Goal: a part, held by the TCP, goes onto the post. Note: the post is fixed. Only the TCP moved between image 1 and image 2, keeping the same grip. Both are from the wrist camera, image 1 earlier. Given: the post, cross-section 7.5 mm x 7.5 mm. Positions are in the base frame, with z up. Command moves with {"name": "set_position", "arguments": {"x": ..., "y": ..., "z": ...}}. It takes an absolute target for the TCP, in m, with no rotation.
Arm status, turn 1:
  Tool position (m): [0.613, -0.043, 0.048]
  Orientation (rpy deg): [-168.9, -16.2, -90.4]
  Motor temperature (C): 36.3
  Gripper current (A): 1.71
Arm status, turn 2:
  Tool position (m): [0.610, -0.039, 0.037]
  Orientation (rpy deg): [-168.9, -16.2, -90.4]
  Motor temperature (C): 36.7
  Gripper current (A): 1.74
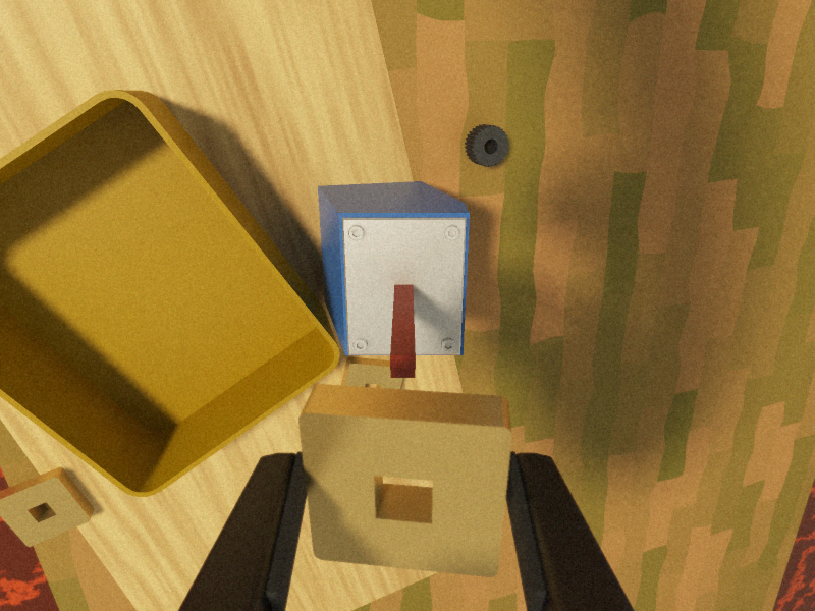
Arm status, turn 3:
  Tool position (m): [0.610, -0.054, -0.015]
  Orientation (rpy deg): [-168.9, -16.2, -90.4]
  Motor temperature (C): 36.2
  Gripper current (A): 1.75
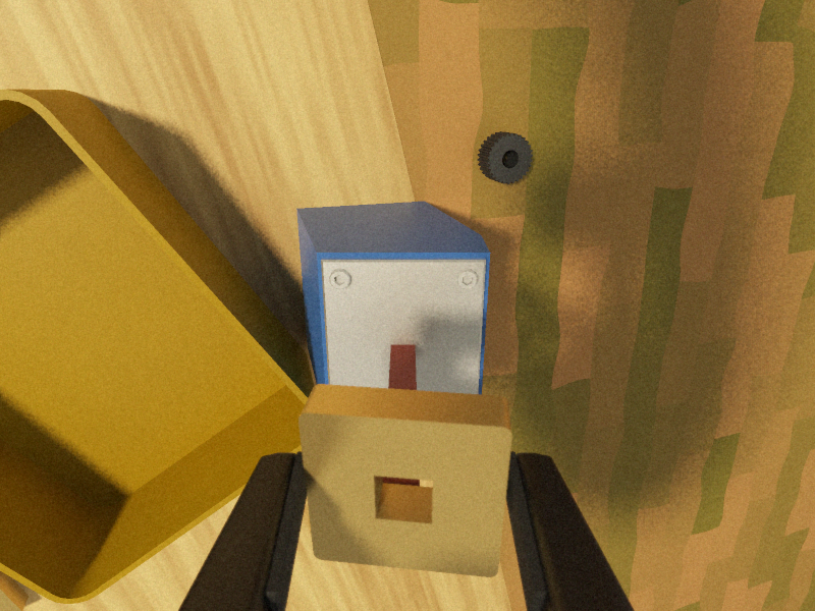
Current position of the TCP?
[0.610, -0.054, -0.015]
